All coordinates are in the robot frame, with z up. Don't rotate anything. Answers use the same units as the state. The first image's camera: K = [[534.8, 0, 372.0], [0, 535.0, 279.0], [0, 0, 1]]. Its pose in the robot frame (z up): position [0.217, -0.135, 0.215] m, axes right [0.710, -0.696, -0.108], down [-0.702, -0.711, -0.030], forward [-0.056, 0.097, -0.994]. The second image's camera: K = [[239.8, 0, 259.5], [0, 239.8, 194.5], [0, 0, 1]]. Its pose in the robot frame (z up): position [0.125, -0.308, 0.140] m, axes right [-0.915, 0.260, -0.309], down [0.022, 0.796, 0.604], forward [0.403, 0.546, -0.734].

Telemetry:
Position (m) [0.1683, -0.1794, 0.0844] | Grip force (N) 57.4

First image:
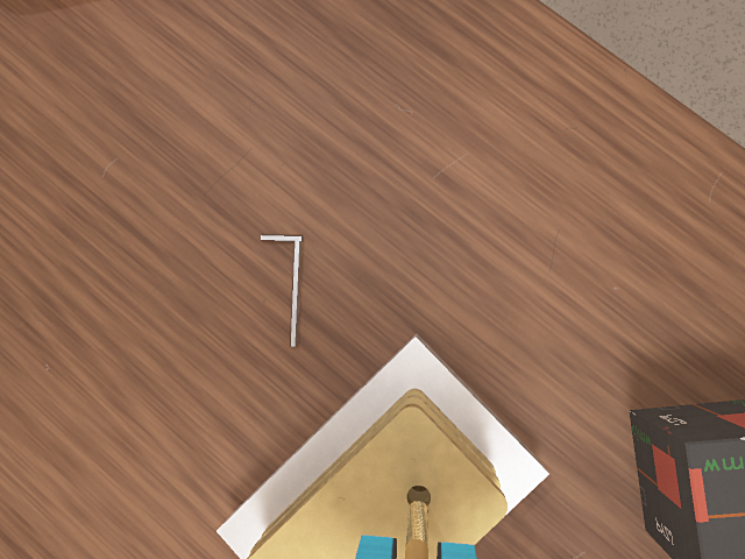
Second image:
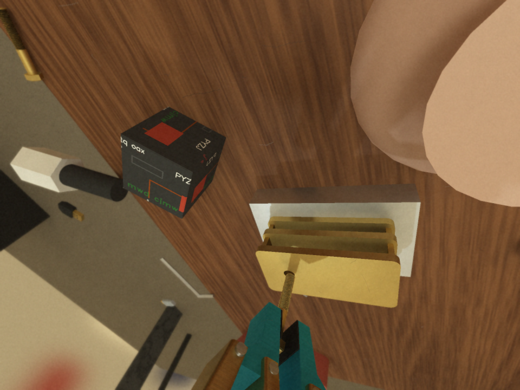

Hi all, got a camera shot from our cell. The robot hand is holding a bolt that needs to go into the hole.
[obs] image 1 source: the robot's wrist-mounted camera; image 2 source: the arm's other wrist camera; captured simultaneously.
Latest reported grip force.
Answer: 57.4 N
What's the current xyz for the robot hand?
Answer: [0.1683, -0.1794, 0.0844]
